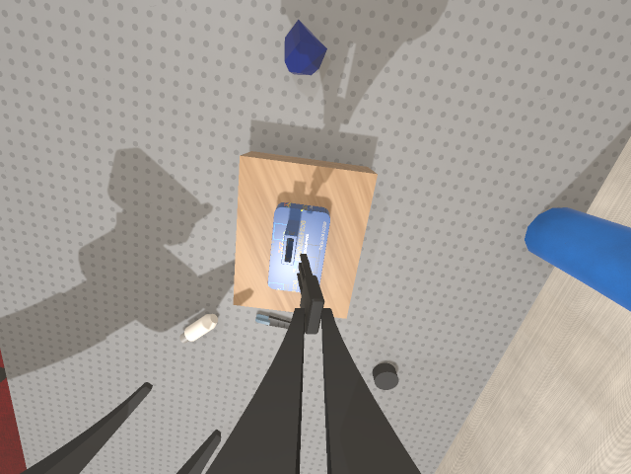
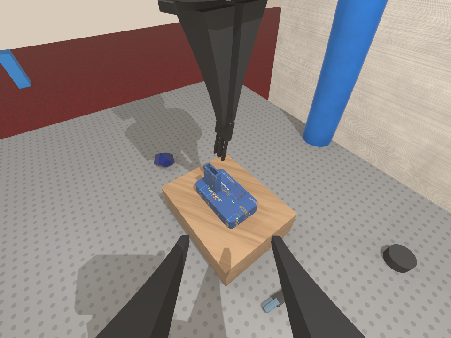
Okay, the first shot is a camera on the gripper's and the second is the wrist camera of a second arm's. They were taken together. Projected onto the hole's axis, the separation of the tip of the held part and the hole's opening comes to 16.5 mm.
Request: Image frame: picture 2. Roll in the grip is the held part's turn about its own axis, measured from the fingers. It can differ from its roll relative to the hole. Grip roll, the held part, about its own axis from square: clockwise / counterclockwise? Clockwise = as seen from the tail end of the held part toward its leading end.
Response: clockwise
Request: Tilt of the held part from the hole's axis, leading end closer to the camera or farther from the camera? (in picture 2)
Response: closer
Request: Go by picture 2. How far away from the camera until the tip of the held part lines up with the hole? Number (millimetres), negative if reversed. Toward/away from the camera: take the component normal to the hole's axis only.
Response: -4.4
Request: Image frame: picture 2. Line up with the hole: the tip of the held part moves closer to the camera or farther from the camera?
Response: closer
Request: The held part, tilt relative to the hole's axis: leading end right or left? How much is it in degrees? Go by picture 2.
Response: 10.2° left
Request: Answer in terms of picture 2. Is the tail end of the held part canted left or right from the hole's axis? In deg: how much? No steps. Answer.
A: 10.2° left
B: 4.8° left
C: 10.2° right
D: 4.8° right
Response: C
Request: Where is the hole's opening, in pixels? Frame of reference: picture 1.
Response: (289, 250)
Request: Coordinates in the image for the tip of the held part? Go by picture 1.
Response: (301, 264)
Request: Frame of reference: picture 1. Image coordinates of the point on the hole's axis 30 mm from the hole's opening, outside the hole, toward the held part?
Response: (285, 270)
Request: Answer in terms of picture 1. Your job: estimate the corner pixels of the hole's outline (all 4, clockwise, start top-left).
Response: (287, 237), (294, 238), (291, 262), (284, 261)
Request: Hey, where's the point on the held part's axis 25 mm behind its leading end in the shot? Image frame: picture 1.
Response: (307, 286)
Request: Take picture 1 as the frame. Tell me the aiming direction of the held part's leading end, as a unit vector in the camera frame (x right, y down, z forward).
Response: [-0.15, -0.40, 0.91]
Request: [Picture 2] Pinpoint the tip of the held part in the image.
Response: (218, 156)
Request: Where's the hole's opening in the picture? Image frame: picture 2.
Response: (211, 169)
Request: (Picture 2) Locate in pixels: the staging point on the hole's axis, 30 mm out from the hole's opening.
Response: (210, 150)
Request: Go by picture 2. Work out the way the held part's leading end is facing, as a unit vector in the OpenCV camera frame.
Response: [-0.16, 0.73, 0.66]
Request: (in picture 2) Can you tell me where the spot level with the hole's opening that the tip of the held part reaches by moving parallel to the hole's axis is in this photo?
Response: (219, 166)
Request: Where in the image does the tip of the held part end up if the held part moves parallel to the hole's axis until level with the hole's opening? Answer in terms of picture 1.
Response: (302, 254)
